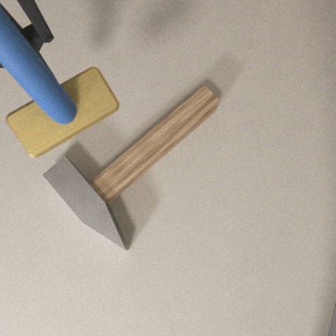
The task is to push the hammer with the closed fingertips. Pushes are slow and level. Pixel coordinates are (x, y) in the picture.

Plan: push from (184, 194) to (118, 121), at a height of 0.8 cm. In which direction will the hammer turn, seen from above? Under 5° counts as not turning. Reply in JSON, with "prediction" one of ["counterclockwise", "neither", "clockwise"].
{"prediction": "counterclockwise"}
